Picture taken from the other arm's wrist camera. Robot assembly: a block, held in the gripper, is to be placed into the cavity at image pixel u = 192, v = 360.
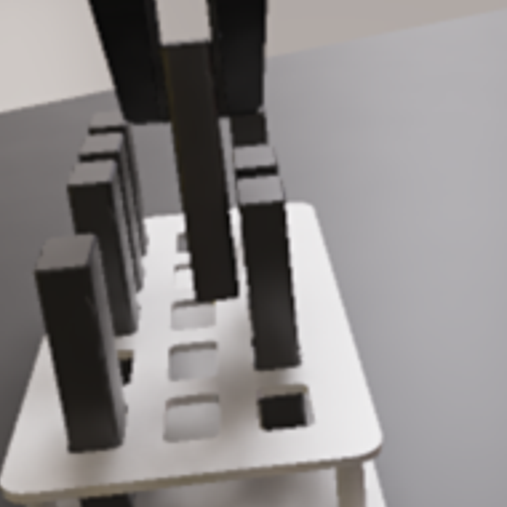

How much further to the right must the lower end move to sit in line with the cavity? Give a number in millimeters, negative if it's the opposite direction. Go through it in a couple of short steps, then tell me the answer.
Lower end at (217, 291), cavity at (192, 360)
Gap along the axis ≈ 11.0 mm
Pushed straight in, it lands at (224, 343)
Its miss has a component of 33.3 px to the right
Scale that way ≈ 5.18 px/mm
Offset = 33.3 / 5.18 = 6.4 mm
Final answer: -6.4
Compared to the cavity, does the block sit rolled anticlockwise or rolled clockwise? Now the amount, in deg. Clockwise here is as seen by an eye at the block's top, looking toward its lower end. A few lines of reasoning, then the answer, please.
Across its lower end, its midline runs from (197, 294) to (237, 289)
Matched to the cavity, that would run from (197, 294) to (237, 289)
So it's rolled about 0°
Final answer: 0 degrees
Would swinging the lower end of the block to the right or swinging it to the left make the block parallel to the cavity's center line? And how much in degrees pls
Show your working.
Lower end at (217, 291)
30 mm back along its center line: (197, 133)
If it were straight, that would be at (198, 137)
The difference has a component of 0.3 px to the left
At about 5.51 px/mm, that's 0.3 / 5.51 = 0.1 mm
Its top leans asin(0.1 / 30) = 0° that way
Final answer: 0 degrees
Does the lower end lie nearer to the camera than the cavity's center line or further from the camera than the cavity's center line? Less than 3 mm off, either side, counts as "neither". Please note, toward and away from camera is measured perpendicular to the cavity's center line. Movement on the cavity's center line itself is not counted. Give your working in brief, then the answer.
Lower end at (217, 291), cavity at (192, 360)
Gap along the axis ≈ 11.0 mm
Pushed straight in, it lands at (224, 343)
Its miss has a component of 12.0 px further from the camera
Scale that way ≈ 2.08 px/mm
Offset = 12.0 / 2.08 = 5.8 mm
Final answer: further
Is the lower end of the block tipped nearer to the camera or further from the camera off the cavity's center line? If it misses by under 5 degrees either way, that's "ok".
nearer
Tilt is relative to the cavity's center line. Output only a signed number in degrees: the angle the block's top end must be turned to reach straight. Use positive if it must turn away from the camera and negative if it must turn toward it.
-7
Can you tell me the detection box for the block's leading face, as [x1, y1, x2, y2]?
[196, 280, 238, 304]
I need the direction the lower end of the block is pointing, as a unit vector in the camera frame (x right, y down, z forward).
[0.09, 0.94, 0.33]
